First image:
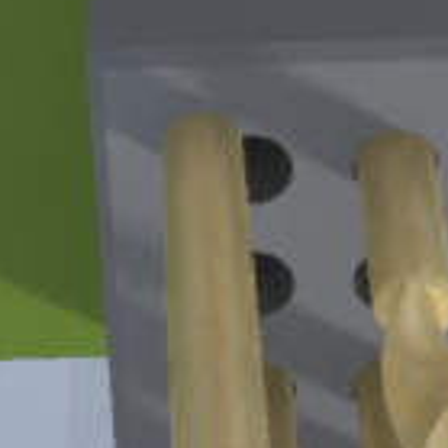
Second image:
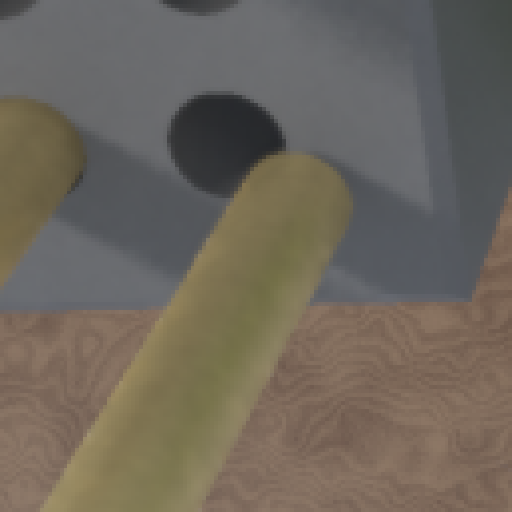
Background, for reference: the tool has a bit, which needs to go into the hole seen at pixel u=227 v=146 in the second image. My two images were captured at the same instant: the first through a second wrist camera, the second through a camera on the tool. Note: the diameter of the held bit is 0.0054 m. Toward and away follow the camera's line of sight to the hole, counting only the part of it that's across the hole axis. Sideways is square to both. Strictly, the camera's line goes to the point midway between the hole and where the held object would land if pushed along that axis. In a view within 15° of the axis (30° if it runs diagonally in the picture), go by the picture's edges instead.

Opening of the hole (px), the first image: [250, 170]
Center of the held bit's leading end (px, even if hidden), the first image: [201, 140]
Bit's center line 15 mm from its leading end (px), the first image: [210, 281]
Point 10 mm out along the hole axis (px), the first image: [255, 262]
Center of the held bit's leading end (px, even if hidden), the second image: [301, 196]
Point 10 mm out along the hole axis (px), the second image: [172, 238]
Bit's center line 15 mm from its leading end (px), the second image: [215, 345]
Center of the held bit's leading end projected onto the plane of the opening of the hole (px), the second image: [301, 194]
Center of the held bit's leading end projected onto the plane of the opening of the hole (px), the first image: [201, 138]
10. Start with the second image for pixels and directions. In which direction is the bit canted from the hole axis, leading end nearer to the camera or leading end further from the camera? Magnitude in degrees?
1.1° nearer
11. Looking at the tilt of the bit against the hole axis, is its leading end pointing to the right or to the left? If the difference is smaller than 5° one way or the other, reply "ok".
ok
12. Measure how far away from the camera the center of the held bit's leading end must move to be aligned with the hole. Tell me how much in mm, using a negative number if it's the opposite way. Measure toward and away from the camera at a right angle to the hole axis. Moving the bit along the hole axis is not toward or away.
0
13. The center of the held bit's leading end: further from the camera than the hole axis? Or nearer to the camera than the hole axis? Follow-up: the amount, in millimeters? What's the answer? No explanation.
0 mm
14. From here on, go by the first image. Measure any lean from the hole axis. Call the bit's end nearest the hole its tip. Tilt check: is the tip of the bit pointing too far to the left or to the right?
left
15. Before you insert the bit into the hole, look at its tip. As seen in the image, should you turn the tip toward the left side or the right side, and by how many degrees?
The right side, 1.7 degrees
